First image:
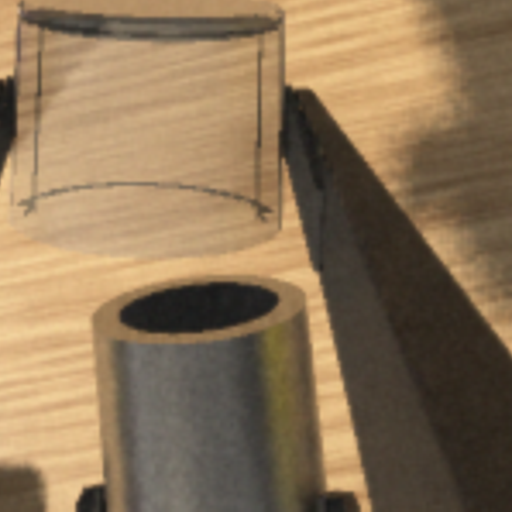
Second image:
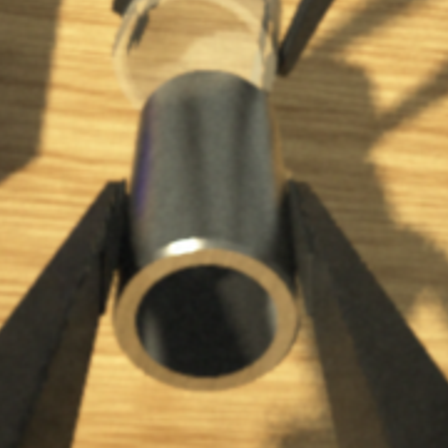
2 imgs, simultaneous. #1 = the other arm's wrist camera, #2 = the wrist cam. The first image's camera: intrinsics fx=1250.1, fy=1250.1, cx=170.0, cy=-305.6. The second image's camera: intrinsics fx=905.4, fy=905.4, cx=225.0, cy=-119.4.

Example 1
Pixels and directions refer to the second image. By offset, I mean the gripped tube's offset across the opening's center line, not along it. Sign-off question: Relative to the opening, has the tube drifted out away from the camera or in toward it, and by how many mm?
Out away from the camera, 7.4 mm

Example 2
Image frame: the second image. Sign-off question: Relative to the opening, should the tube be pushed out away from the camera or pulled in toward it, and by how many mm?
In toward the camera, 7.4 mm

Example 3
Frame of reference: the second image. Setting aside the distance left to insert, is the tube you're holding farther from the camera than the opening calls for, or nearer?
Farther

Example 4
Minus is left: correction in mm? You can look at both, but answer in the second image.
-7.6 mm

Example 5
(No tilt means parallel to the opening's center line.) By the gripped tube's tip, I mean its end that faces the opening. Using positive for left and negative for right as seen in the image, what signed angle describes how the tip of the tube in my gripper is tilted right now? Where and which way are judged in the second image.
8°

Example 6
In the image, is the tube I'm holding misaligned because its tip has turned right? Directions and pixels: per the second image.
No

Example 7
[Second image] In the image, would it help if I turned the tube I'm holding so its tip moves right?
Yes
